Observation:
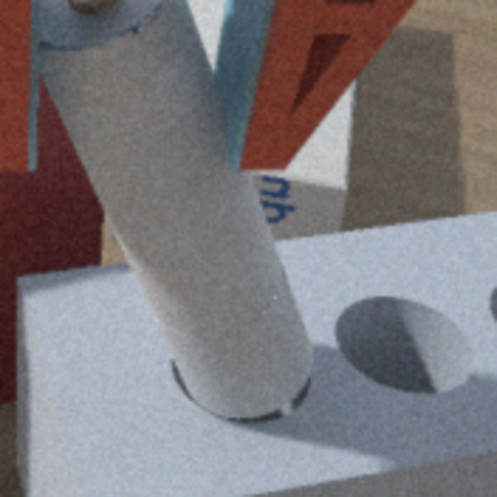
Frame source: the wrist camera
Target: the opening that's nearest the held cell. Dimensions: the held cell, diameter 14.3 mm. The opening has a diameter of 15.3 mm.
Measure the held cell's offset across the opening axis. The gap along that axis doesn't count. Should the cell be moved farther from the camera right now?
Yes
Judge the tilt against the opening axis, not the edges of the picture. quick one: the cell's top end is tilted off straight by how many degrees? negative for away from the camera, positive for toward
+10°
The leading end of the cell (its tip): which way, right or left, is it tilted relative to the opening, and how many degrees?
Right, 20°
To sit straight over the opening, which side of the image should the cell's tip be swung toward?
Left
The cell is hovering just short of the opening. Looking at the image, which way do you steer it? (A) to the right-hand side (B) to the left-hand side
B
